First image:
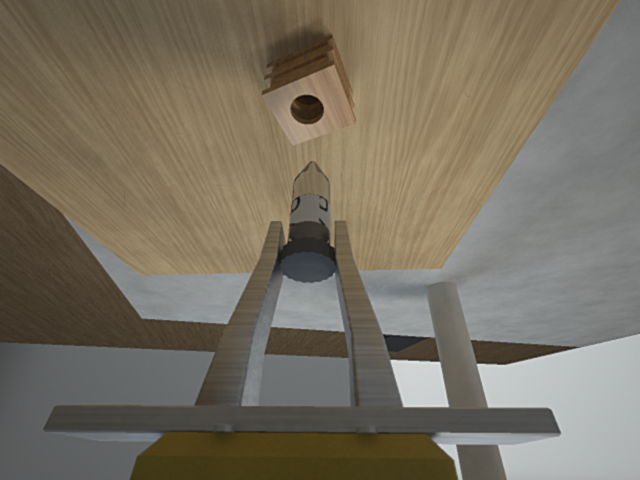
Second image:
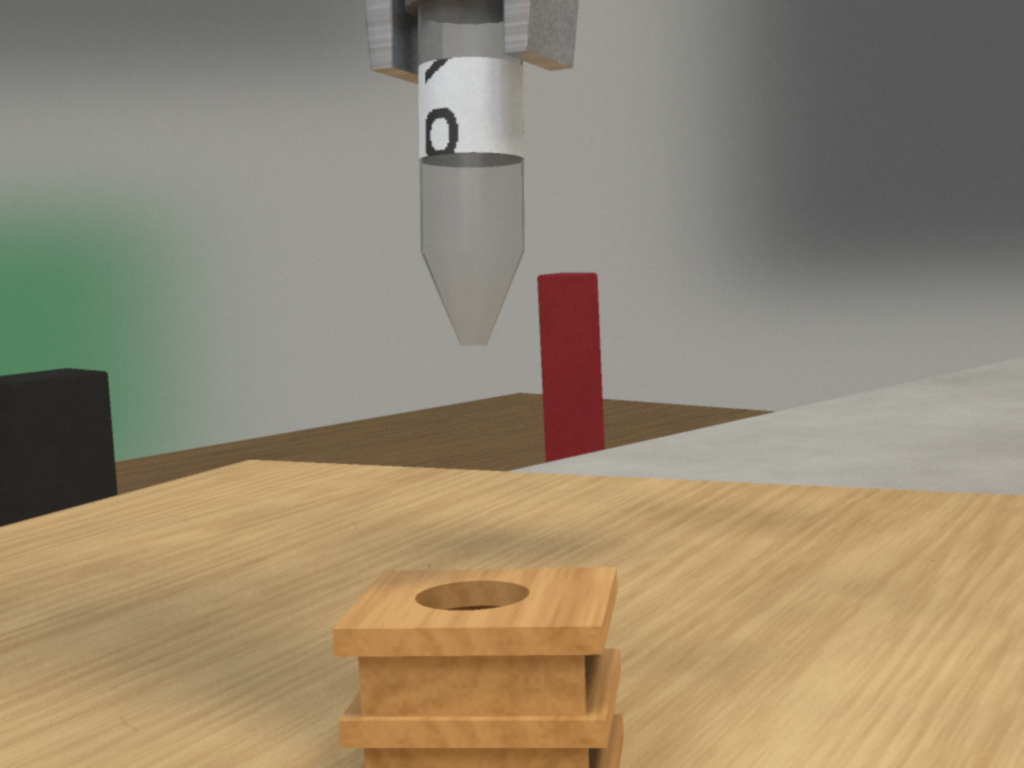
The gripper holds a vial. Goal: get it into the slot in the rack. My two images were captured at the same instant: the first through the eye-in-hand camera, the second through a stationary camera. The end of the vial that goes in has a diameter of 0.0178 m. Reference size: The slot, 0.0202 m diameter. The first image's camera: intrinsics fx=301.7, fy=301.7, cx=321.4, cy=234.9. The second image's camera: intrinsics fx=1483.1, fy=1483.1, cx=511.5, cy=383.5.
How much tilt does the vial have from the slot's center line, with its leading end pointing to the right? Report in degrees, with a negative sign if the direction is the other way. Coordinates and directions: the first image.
1.3
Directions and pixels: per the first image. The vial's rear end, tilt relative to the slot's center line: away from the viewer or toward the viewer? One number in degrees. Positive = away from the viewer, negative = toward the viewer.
-6.2
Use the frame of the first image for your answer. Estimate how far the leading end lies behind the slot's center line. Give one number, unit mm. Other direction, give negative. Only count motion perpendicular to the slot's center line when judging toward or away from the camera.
1
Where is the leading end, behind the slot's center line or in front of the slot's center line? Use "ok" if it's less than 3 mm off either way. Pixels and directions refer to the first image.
ok
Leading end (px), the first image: (312, 164)
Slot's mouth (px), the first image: (307, 110)
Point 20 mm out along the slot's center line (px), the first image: (306, 132)
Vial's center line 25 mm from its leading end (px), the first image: (311, 198)
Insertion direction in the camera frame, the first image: [-0.01, -0.84, 0.54]
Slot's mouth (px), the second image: (472, 595)
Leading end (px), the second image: (473, 345)
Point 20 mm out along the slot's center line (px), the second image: (466, 483)
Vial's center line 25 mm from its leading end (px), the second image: (472, 198)
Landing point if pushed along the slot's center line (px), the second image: (486, 598)
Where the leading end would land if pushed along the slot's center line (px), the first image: (313, 111)
